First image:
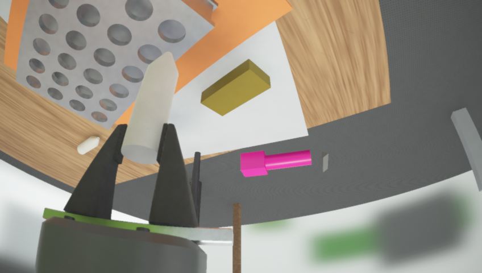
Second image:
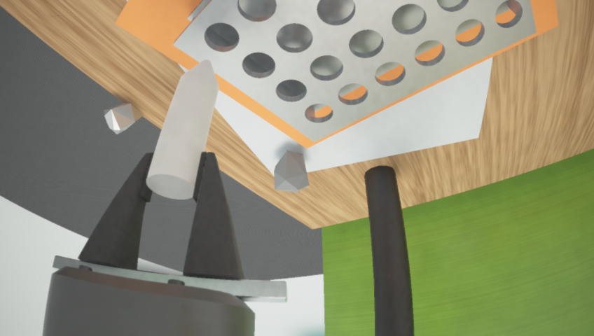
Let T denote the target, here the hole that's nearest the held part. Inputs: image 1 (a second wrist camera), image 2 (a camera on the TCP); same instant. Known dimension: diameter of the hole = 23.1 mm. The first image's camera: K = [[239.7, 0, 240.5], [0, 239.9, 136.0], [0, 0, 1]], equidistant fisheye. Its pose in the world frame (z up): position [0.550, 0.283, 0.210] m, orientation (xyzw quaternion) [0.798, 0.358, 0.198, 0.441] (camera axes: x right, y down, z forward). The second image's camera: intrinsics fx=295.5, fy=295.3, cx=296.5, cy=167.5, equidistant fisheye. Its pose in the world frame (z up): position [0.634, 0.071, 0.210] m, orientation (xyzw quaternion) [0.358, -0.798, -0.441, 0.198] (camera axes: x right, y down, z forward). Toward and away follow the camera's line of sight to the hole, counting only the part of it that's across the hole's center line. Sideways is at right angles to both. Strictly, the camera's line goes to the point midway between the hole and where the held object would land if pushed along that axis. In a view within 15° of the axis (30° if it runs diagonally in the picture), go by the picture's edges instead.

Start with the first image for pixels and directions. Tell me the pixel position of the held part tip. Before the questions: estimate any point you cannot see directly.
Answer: (168, 54)
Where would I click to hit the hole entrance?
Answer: (171, 31)
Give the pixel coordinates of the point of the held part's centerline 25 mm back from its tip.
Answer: (160, 78)
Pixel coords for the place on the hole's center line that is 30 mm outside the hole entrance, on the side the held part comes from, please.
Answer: (163, 54)
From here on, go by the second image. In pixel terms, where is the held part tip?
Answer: (206, 63)
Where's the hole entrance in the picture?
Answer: (221, 37)
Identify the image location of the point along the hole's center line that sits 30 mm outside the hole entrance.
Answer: (212, 66)
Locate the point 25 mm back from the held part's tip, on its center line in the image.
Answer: (196, 92)
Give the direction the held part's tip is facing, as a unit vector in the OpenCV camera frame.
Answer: [0.00, -0.85, 0.53]
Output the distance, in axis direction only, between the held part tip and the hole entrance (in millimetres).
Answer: 28.5
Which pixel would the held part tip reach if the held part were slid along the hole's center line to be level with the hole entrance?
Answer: (216, 36)
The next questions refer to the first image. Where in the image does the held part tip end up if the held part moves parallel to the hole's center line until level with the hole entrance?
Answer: (176, 32)
